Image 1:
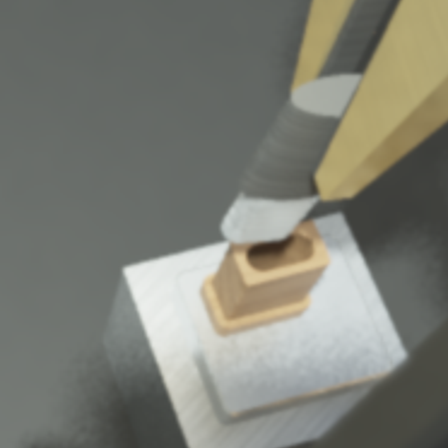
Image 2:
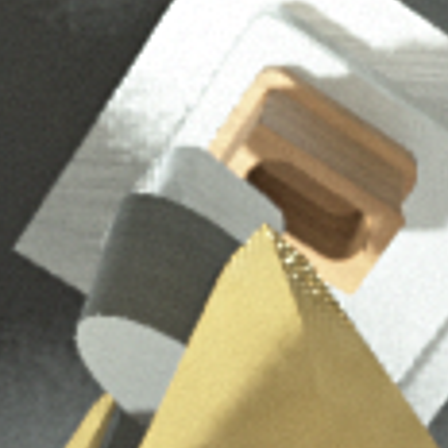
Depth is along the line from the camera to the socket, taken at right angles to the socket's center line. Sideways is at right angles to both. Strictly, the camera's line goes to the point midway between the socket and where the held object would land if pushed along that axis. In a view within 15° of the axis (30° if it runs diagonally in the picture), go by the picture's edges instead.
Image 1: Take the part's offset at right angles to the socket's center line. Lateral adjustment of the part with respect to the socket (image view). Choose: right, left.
Right

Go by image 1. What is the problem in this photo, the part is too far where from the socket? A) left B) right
A

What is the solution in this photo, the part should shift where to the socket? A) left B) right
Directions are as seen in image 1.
B

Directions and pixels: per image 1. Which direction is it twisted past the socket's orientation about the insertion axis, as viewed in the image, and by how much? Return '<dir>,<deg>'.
clockwise,8

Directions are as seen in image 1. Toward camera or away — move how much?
7.7 mm away from the camera.

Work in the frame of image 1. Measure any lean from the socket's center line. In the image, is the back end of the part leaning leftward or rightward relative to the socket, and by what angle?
Rightward, 5°

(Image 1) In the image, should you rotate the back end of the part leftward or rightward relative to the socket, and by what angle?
Leftward, 5°

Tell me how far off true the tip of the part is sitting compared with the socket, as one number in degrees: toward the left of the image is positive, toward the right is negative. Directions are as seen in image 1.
5°
